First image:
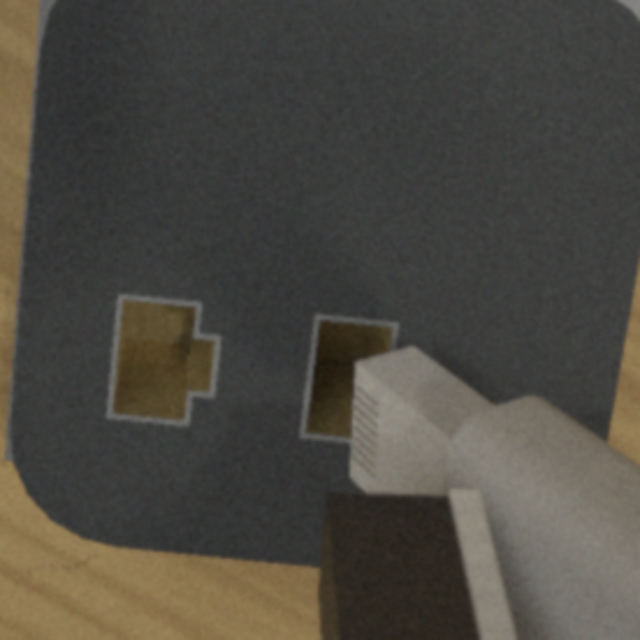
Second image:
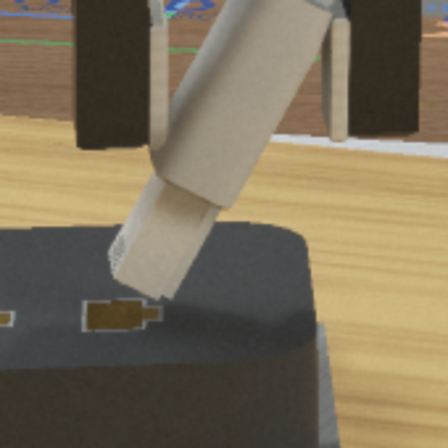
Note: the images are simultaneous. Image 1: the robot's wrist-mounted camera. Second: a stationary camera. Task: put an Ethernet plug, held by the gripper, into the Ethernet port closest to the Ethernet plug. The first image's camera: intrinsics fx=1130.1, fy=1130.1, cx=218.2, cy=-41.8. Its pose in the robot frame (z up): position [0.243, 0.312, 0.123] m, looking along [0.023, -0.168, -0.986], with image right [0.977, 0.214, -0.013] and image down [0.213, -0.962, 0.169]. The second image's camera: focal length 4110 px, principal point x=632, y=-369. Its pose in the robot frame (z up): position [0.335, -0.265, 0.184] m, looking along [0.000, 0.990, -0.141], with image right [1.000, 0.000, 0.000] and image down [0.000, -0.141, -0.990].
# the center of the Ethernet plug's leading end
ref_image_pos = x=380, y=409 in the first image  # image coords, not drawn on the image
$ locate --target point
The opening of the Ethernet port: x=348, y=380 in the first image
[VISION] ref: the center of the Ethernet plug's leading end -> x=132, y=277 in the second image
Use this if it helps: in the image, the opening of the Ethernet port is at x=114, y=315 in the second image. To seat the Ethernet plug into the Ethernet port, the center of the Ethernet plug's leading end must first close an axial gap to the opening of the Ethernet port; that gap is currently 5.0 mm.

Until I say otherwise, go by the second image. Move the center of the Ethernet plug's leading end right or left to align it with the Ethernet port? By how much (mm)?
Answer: left, 2.4 mm
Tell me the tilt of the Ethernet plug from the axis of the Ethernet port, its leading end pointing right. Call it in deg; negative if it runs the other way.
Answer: -30
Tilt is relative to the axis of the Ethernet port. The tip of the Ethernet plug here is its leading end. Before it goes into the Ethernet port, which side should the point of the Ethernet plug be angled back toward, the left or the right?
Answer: It should be angled back toward the right.
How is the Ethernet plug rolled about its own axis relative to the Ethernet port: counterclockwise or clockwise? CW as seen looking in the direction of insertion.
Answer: counterclockwise
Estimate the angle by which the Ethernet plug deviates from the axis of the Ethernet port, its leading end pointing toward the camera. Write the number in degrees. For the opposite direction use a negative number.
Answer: 1
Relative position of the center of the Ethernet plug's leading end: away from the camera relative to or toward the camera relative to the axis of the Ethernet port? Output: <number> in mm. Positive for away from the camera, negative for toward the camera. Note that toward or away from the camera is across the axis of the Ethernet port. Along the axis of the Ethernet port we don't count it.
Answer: 0.1
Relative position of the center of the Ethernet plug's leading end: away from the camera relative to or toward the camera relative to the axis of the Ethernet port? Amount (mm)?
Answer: away, 0.1 mm
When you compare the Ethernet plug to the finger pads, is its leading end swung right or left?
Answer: left
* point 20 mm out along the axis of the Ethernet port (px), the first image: x=373, y=512
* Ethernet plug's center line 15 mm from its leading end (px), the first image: x=489, y=502
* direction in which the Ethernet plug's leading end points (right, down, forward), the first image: [-0.48, -0.17, 0.86]
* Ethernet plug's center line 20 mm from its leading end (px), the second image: x=205, y=145
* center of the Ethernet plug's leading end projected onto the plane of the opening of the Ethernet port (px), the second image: x=132, y=314
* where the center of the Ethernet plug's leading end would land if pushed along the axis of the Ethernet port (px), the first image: x=373, y=381
